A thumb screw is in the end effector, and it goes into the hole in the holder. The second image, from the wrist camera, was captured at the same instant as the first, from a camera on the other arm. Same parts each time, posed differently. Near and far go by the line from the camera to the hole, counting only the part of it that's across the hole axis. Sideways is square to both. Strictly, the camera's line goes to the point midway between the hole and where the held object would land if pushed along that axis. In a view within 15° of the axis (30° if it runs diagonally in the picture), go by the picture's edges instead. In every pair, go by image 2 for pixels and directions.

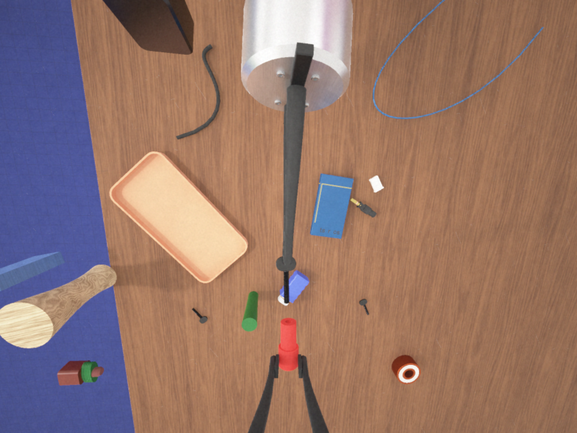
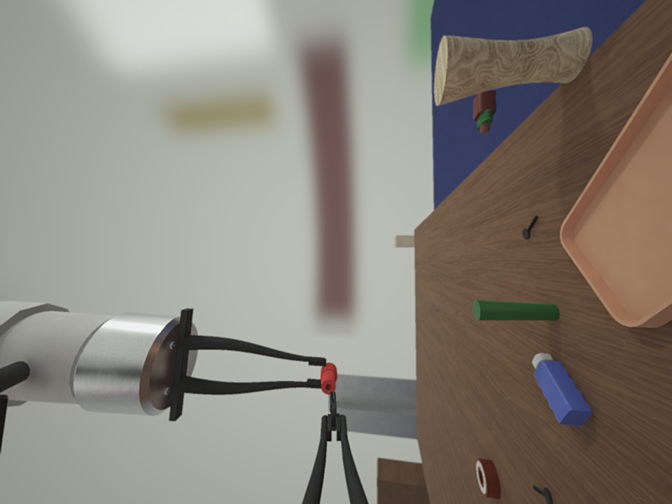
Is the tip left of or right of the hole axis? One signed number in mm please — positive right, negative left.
+3.1
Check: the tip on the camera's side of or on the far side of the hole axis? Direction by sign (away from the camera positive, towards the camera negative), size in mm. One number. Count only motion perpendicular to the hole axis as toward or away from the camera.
-1.1
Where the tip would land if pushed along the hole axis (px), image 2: (332, 385)

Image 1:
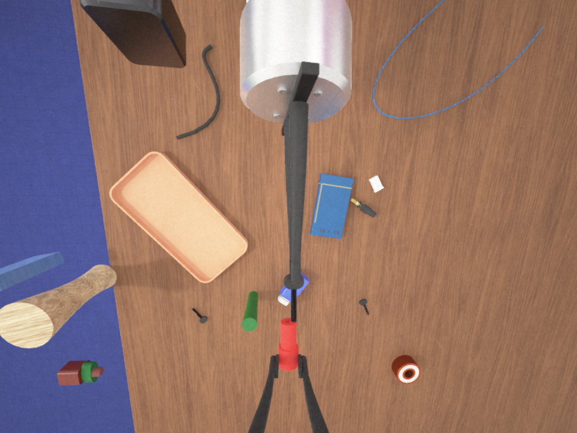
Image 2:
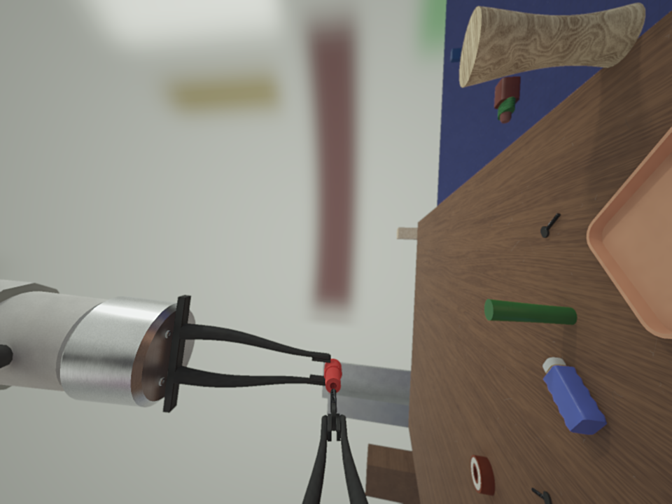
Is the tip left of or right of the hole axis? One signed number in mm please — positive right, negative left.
0.0
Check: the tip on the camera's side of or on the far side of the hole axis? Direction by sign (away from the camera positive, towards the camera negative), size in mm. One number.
+3.6
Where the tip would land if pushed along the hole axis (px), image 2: (333, 391)

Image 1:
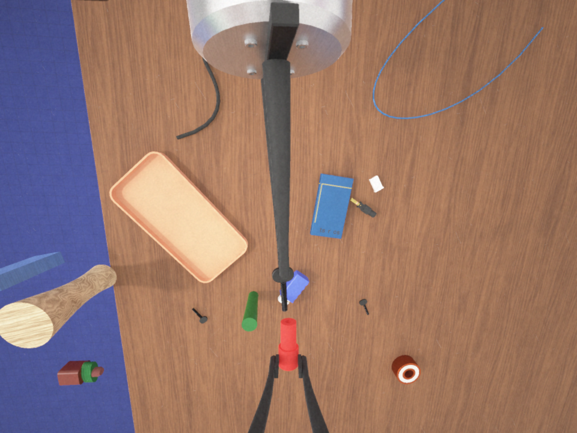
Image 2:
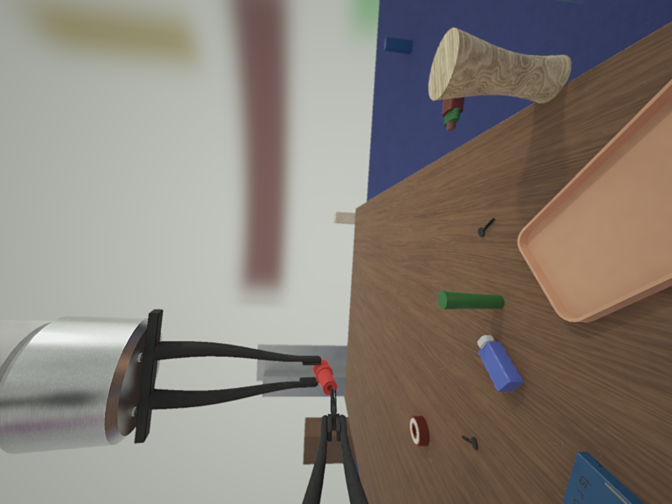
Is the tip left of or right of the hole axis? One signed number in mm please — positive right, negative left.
+1.0
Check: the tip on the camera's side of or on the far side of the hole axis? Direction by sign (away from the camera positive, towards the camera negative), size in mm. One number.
-2.4
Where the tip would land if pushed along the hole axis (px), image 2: (330, 384)

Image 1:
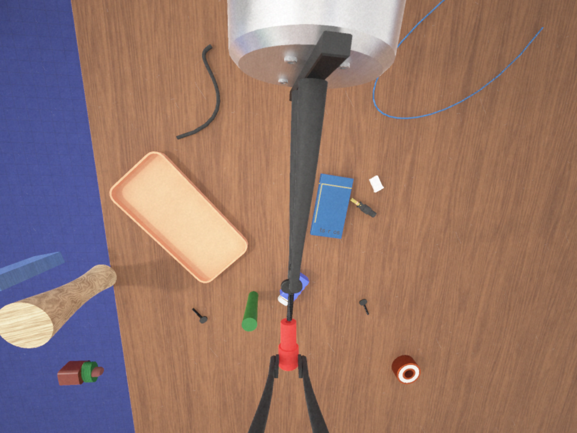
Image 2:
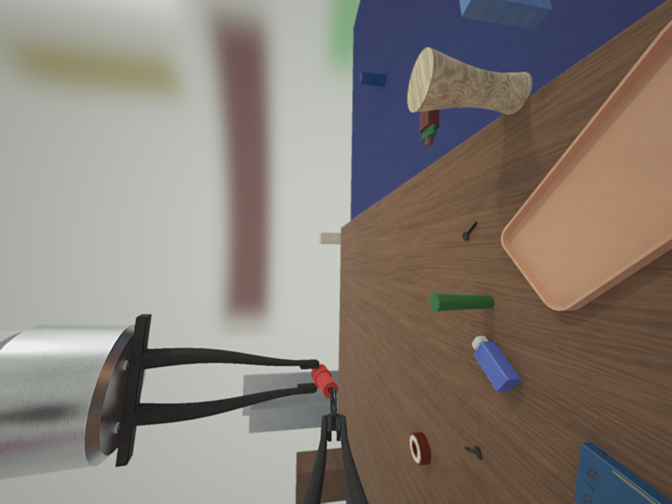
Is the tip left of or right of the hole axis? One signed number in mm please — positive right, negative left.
+1.0
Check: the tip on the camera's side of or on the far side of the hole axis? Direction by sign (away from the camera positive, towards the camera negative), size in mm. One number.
+1.4
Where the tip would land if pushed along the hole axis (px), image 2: (333, 390)

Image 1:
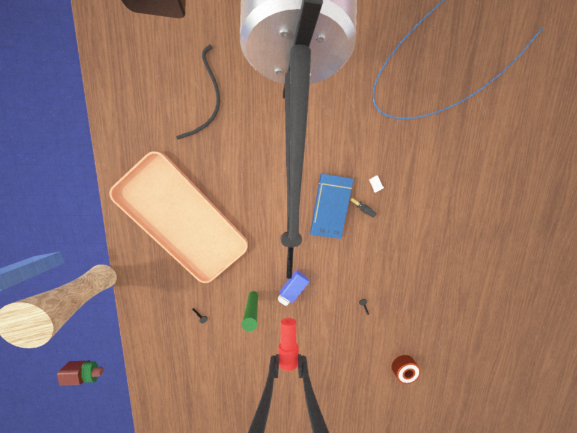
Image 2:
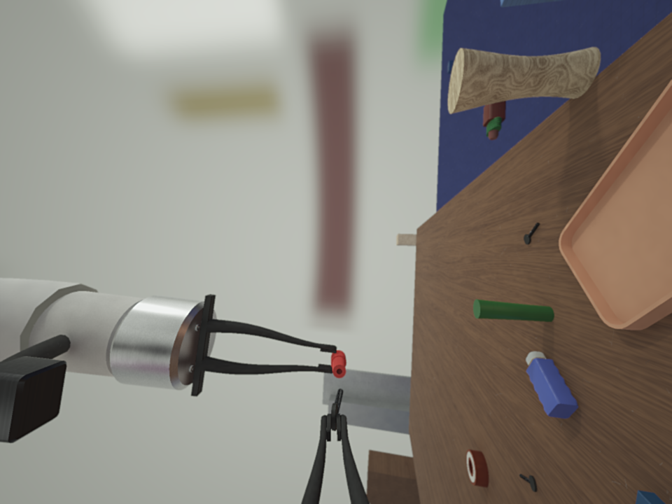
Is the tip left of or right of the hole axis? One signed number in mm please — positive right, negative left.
-0.1
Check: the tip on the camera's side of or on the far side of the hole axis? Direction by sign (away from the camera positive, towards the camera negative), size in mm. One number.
+0.3
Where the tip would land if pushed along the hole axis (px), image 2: (339, 371)
